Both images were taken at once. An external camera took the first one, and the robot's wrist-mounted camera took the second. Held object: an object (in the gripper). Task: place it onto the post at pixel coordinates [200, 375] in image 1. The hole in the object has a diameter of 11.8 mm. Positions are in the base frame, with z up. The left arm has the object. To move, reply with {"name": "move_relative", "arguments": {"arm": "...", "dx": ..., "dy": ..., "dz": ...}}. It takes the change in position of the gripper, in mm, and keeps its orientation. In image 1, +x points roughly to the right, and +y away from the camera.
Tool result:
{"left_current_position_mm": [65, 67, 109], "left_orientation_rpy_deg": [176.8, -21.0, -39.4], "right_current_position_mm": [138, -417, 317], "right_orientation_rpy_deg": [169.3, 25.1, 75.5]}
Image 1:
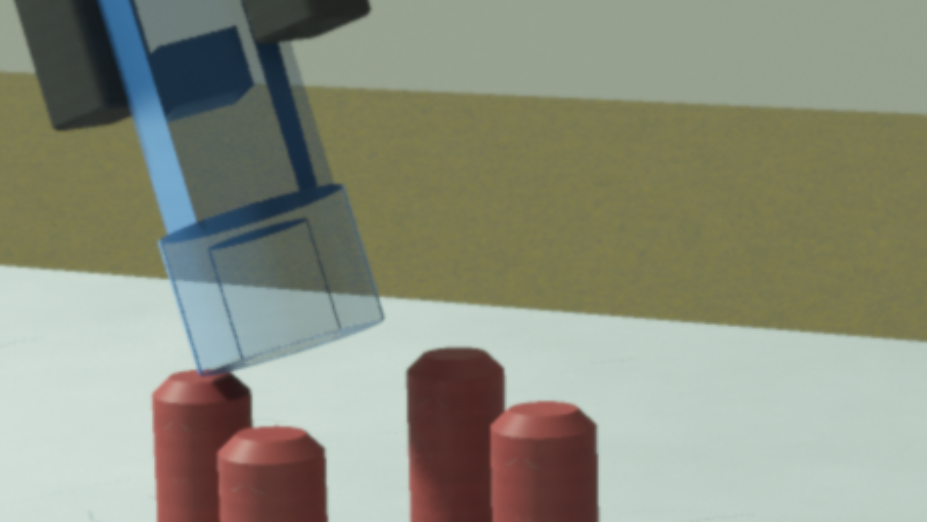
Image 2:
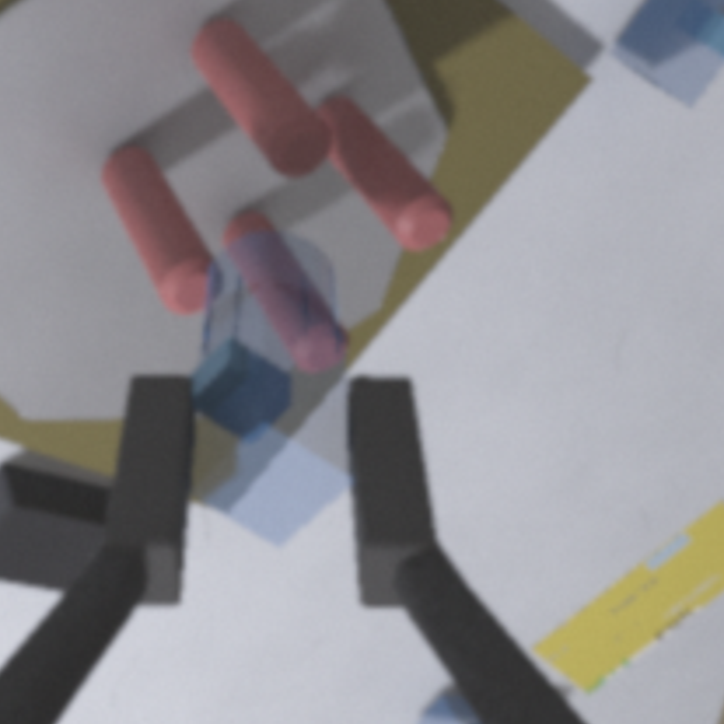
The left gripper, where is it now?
[65, 67, 109]
